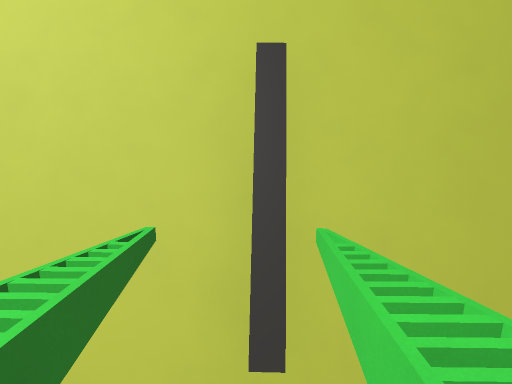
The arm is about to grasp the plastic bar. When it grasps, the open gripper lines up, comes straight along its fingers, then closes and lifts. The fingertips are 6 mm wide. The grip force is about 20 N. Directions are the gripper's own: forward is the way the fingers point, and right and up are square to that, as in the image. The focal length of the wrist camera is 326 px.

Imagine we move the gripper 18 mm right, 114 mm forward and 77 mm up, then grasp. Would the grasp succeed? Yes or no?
Yes
